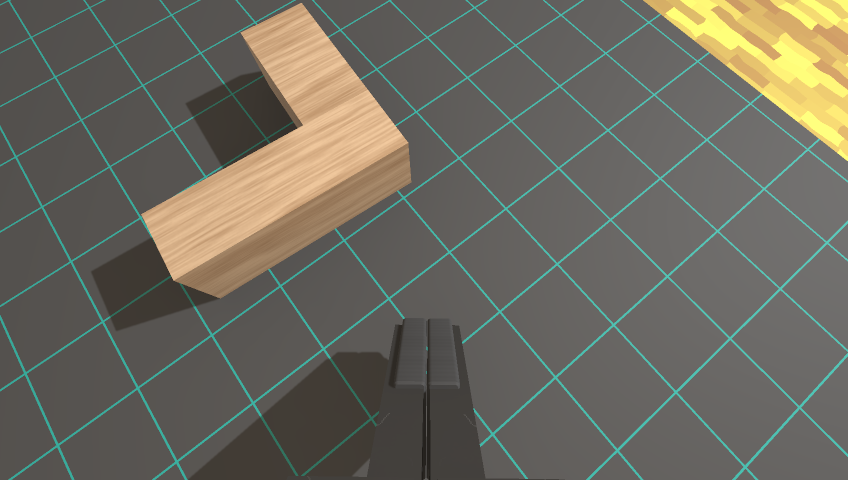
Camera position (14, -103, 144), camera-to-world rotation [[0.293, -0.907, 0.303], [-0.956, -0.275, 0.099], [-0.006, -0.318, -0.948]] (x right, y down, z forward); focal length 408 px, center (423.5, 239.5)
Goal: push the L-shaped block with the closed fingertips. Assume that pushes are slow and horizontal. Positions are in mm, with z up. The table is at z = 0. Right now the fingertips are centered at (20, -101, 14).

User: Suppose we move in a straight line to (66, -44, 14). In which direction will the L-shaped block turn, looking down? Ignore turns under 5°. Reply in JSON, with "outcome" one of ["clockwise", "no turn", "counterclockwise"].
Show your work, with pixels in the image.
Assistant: The push goes from (426, 356) to (310, 177).
In the image, it goes mostly up.
The center of mass is at (300, 153).
The push's line passes through the center of mass.
Pushing up, through the center of mass, slides it with almost no turn.
Answer: {"outcome": "no turn"}

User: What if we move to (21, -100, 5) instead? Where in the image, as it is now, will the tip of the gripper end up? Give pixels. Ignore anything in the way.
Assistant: (423, 353)
